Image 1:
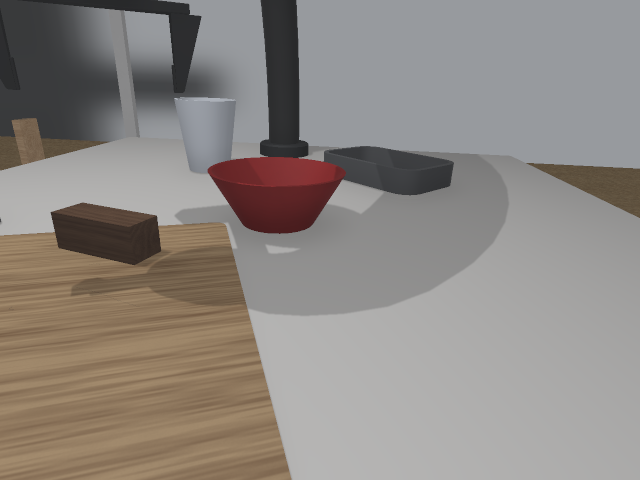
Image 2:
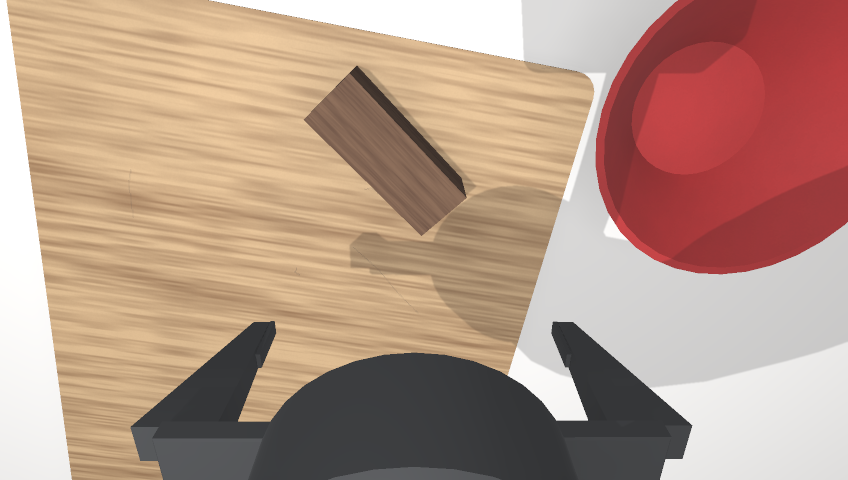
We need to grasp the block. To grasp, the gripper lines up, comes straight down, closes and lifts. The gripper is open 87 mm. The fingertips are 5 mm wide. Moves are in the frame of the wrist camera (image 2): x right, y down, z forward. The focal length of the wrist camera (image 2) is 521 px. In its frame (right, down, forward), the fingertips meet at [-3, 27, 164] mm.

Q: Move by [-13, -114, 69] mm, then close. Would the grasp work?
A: No
